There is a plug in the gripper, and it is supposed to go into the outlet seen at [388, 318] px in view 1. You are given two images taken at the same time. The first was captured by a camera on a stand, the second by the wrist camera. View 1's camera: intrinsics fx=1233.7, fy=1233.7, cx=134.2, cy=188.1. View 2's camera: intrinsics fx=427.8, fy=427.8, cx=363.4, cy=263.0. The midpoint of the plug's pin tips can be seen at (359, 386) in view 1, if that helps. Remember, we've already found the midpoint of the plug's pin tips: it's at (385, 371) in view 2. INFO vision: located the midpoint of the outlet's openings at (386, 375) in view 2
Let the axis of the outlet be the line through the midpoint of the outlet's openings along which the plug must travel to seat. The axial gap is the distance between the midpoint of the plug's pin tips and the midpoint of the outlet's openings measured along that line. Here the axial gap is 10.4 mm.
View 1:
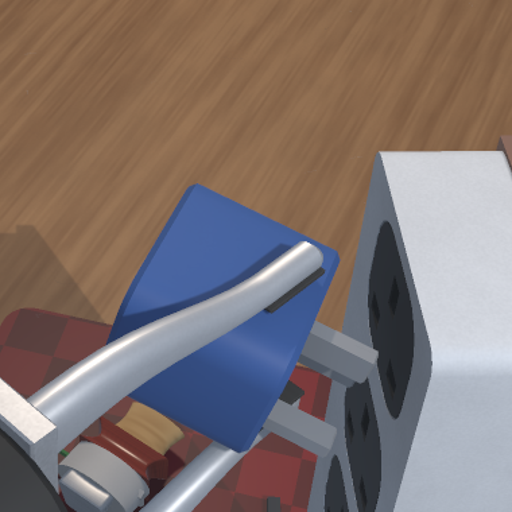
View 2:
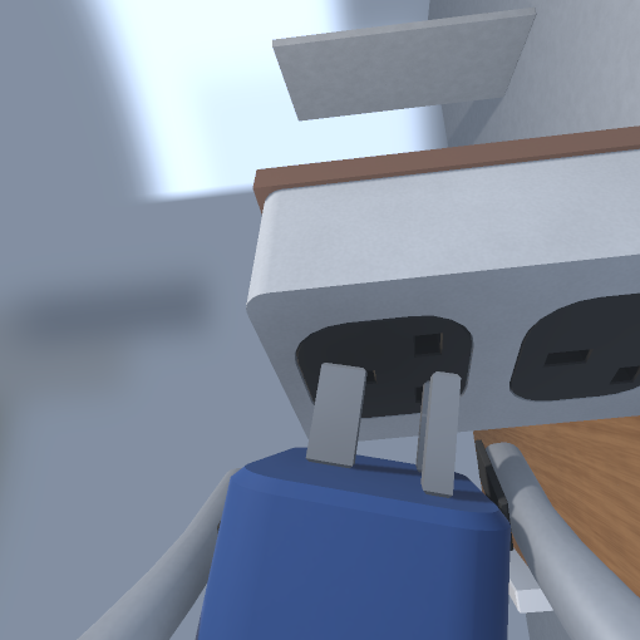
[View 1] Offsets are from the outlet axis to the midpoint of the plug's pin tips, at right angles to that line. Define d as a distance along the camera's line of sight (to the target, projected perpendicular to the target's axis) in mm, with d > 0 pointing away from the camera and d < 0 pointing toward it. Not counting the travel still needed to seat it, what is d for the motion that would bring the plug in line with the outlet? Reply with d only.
13
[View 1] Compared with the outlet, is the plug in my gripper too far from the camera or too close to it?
It's too close to the camera.
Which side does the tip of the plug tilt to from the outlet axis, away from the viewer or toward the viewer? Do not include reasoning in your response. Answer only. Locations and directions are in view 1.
toward
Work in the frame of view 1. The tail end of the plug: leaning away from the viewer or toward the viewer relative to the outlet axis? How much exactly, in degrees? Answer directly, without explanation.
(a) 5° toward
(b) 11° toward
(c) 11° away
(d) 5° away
d
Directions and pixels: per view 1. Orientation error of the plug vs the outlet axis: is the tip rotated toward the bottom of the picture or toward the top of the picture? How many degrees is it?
27° down
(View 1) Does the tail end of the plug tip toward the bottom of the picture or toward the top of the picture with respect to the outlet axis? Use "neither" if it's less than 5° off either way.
up
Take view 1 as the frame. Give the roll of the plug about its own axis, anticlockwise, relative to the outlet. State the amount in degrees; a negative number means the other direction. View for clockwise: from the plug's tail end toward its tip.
-2
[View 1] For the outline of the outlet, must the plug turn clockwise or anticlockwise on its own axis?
anticlockwise
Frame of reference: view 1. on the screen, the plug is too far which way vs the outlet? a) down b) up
a
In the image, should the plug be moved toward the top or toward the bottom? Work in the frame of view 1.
Top
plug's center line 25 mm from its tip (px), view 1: (260, 337)
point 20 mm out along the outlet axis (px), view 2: (395, 466)
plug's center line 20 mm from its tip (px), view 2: (370, 494)
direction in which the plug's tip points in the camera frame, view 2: [0.14, -0.94, 0.31]
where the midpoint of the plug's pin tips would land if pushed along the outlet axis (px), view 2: (381, 324)
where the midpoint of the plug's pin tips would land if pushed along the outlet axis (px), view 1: (404, 386)
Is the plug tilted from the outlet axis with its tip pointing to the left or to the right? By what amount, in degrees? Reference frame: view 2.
13° right
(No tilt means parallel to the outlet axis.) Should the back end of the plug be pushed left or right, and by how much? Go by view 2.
Right, 13°
